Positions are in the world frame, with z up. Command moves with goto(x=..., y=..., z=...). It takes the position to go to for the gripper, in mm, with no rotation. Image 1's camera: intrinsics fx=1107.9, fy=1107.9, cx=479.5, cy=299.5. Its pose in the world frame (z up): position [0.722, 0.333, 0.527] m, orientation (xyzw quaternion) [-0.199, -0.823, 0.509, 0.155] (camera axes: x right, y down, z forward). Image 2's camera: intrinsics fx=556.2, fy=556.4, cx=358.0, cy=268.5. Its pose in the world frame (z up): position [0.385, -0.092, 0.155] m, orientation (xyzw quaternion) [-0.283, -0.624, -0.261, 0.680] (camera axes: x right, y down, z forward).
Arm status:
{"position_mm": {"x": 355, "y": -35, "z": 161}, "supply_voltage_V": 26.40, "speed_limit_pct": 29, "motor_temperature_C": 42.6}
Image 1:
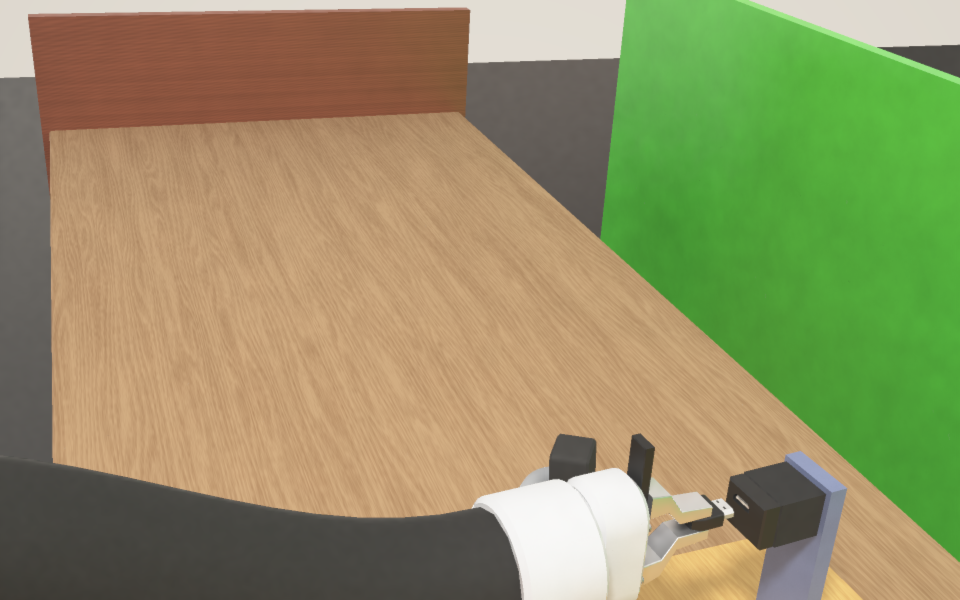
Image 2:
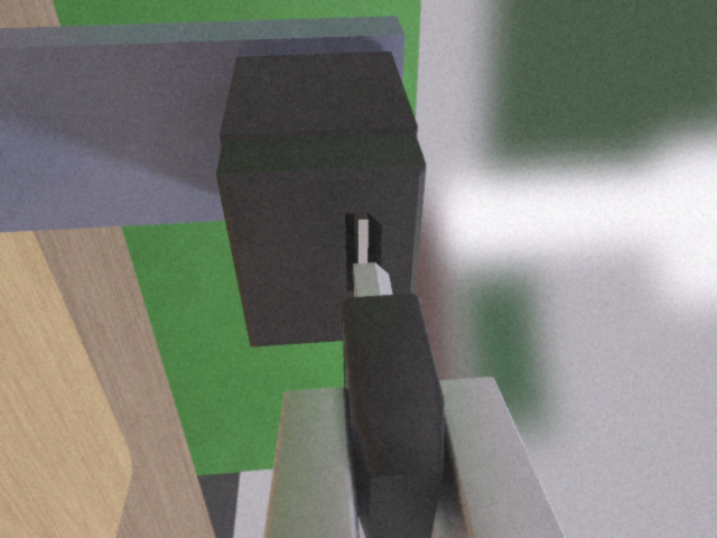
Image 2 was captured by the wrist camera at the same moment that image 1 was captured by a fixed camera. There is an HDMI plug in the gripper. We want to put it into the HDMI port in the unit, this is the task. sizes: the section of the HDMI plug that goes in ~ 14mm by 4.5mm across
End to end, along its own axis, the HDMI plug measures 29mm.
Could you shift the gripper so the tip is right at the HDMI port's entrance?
goto(x=345, y=-34, z=161)

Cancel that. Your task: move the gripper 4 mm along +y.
goto(x=355, y=-31, z=161)
